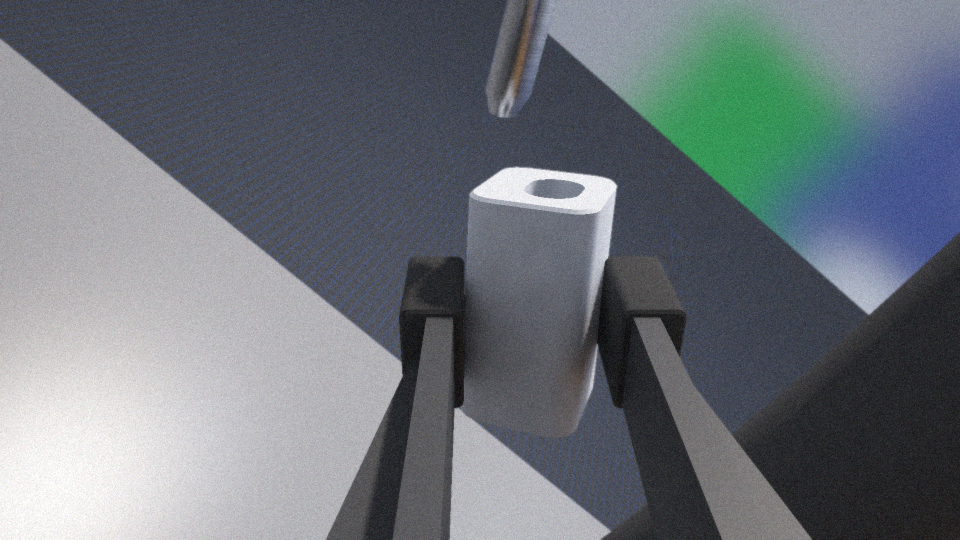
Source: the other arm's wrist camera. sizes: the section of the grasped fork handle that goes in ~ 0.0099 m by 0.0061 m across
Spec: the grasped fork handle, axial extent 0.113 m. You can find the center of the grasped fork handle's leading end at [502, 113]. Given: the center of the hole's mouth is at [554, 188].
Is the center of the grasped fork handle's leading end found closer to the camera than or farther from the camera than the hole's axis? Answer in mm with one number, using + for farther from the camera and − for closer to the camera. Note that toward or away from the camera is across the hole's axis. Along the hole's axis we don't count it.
7.6
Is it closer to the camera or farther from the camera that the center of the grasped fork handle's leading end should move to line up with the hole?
Closer
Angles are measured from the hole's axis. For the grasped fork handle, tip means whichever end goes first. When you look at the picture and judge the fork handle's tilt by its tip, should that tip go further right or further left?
The tip should go further right.
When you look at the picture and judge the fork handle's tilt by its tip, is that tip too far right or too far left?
The tip is too far left.
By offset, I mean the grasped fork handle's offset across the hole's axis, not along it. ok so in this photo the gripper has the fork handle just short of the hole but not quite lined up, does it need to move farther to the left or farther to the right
farther to the right
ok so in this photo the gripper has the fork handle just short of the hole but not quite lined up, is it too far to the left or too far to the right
too far to the left
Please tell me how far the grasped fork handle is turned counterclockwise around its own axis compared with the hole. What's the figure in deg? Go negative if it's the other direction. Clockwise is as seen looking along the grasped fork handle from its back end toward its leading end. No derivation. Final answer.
-15
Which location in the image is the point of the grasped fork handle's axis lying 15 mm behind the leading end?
[525, 26]
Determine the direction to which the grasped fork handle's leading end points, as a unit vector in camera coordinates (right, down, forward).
[-0.23, 0.88, 0.42]
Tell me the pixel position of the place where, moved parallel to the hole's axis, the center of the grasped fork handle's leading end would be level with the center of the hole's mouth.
[499, 174]
